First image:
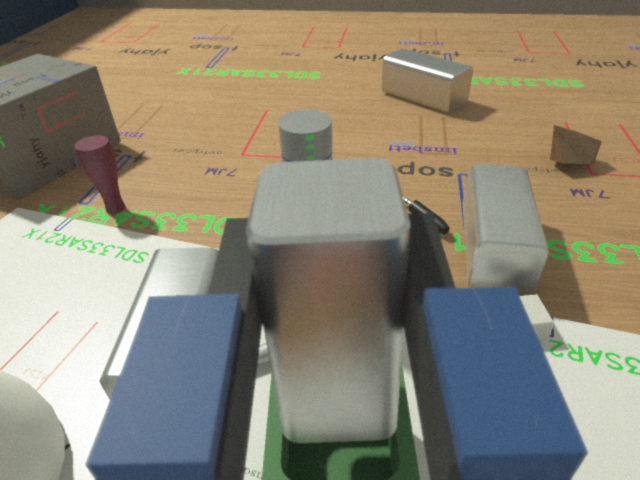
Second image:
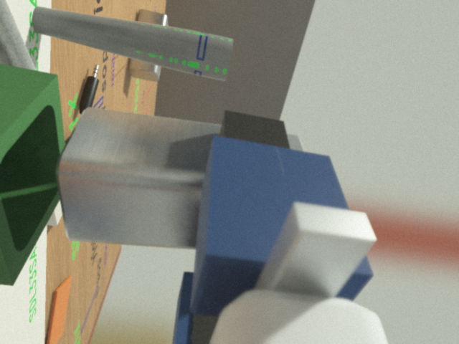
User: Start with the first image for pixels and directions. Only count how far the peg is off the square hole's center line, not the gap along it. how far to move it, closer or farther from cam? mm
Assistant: closer, 5.2 mm
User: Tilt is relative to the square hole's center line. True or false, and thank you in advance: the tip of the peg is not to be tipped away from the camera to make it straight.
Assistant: False
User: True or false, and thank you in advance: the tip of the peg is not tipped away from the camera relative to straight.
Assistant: True
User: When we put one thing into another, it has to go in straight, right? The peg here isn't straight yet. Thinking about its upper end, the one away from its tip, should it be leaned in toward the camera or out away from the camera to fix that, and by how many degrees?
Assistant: In toward the camera, 3 degrees.
